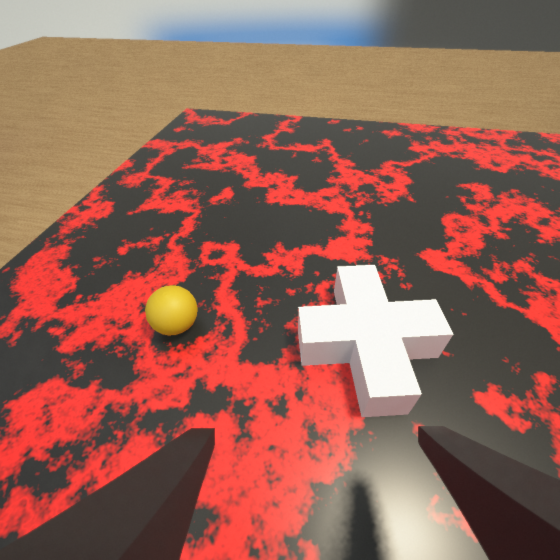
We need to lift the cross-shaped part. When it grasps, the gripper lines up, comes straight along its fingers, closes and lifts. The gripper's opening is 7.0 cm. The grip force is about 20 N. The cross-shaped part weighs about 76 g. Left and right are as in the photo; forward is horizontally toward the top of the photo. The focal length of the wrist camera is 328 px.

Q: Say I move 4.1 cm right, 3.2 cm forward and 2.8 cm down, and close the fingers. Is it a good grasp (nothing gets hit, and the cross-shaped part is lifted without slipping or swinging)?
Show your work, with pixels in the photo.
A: Open fingertips: (321, 384) and (469, 382)
Their height above the table: 2.6 cm
Way in: clear.
The fingers overlap it by 0.1 cm from their tips.
They meet a corner or a slope.
That's too steep for friction to hold.
Answer: No.
